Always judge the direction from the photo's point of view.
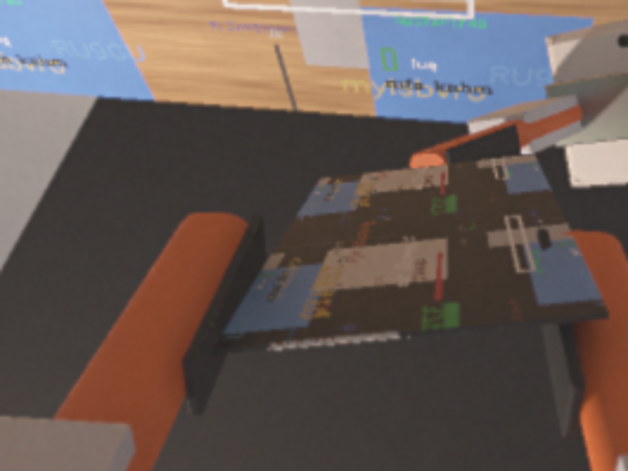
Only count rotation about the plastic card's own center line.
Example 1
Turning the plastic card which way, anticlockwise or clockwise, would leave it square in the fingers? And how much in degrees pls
clockwise, 10°
